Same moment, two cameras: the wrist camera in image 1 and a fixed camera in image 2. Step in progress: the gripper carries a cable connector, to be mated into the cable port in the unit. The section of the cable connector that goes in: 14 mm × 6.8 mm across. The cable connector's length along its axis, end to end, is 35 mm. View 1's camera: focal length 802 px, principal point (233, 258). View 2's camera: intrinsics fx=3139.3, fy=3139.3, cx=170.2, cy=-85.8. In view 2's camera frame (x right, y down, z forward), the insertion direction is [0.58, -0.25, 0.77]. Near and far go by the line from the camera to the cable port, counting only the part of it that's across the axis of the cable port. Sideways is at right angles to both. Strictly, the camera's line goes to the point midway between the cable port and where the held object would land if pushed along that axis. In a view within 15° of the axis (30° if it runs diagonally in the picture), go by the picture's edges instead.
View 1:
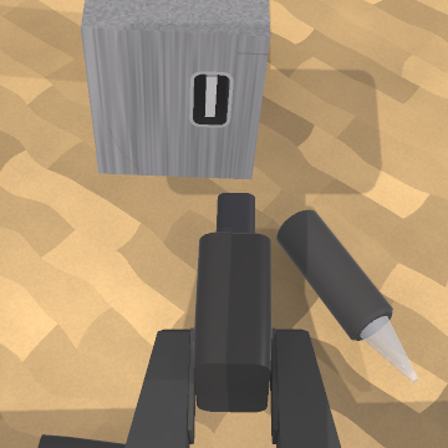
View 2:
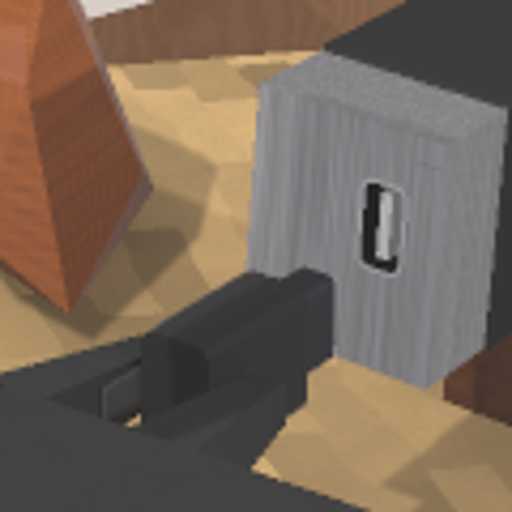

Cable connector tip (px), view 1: (236, 214)
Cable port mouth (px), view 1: (210, 100)
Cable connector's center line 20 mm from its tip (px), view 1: (233, 309)
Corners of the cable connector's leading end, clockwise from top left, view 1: (217, 191), (255, 192), (253, 236), (218, 235)
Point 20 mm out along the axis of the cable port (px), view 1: (209, 178)
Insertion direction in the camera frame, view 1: [0.00, -0.84, 0.55]
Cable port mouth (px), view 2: (381, 227)
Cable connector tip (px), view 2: (316, 313)
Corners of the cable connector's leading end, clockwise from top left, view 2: (297, 264), (335, 275), (334, 362), (296, 349)
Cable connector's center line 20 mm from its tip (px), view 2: (237, 363)
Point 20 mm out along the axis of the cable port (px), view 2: (311, 272)
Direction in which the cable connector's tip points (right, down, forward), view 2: [0.60, -0.26, 0.76]
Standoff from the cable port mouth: 26.3 mm
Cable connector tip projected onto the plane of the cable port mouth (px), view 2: (409, 253)
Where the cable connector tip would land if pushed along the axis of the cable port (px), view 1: (236, 110)

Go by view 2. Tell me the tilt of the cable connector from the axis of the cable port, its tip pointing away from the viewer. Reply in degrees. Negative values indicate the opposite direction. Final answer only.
-1

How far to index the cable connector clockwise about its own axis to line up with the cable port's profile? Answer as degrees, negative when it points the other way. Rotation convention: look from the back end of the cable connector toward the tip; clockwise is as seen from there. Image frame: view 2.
4

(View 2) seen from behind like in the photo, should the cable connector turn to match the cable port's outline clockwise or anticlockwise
clockwise

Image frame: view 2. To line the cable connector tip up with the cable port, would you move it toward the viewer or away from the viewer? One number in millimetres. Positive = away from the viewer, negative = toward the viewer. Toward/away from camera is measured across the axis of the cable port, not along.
1.9

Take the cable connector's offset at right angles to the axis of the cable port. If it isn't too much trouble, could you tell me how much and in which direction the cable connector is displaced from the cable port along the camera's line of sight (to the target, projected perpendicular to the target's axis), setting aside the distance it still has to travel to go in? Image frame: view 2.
1.9 mm toward the camera

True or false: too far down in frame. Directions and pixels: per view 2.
True

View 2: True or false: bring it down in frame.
False

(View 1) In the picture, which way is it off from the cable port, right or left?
right

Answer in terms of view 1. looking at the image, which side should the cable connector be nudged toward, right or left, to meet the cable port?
left
